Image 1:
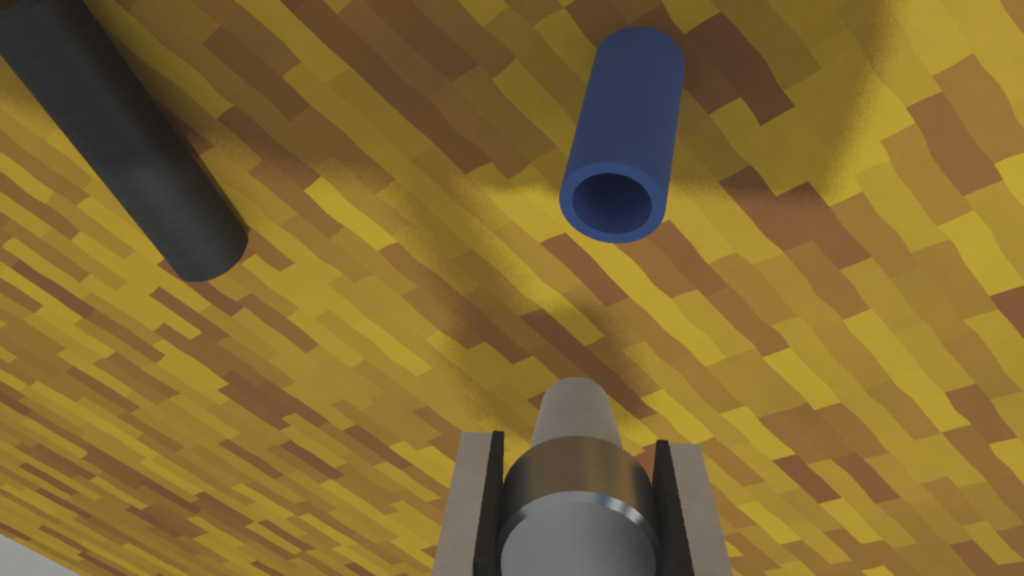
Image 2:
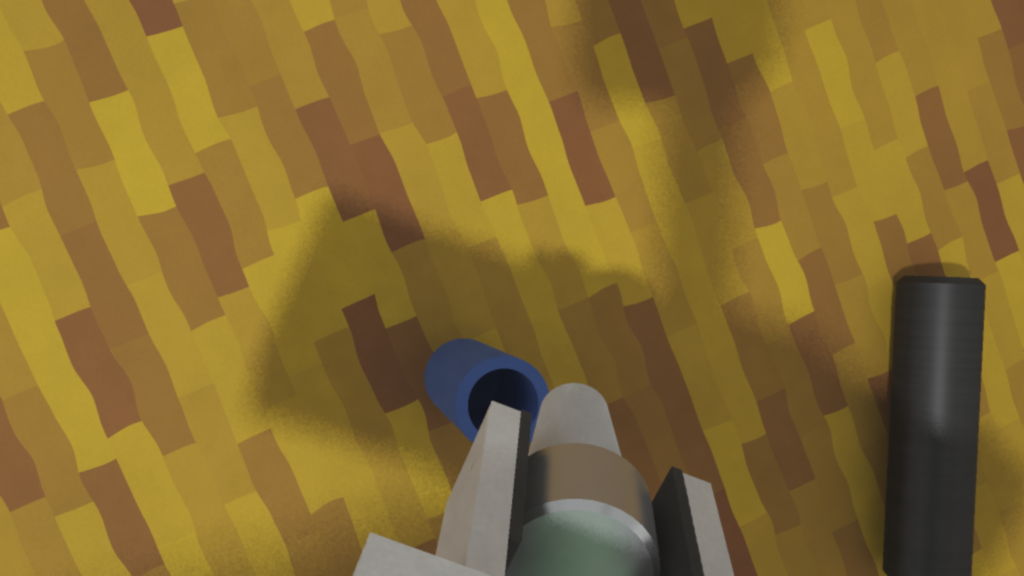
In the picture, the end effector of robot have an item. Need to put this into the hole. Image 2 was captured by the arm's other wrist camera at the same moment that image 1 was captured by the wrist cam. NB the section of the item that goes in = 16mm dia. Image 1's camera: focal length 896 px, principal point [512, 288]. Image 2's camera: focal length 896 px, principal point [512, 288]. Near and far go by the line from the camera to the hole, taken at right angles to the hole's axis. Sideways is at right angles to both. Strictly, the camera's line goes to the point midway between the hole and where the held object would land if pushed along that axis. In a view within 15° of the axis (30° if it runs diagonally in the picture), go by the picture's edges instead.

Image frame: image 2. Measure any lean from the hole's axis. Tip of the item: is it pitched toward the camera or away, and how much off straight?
Away, 3.0°
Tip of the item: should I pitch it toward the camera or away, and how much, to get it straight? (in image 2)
Toward, 3.0°
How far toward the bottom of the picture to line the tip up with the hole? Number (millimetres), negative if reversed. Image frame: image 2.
6
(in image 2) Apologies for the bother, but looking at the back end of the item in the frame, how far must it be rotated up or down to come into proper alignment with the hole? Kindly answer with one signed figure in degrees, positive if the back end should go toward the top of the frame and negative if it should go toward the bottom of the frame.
+26.2°
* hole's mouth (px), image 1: [611, 204]
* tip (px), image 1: [575, 407]
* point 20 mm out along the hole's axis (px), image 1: [598, 273]
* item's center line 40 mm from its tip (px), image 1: [577, 556]
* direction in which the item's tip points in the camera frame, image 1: [0.06, -0.37, 0.93]
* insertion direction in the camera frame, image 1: [0.20, -0.72, 0.66]
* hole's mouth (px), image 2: [503, 404]
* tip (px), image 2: [574, 413]
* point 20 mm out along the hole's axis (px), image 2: [525, 419]
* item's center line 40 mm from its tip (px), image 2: [575, 563]
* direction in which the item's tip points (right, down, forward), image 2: [0.06, -0.37, 0.93]
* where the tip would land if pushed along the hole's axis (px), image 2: [511, 379]
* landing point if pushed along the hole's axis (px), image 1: [610, 225]
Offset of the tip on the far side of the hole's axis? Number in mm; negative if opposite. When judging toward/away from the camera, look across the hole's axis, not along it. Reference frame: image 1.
6
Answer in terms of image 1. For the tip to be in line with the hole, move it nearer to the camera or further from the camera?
nearer
